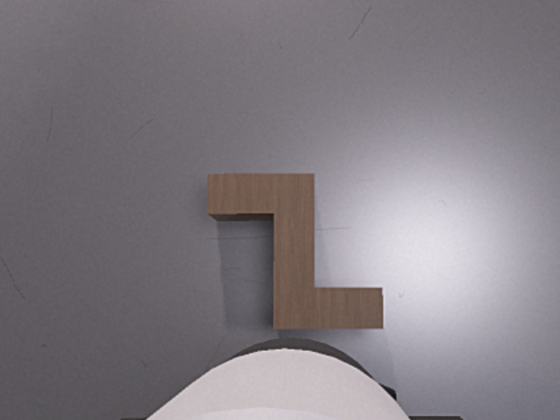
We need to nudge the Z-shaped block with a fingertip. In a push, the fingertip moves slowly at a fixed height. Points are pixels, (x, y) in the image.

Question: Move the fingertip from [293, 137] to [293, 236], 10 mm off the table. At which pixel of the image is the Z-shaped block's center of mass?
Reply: [295, 252]

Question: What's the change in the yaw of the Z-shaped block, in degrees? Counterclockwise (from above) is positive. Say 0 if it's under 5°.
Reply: 0
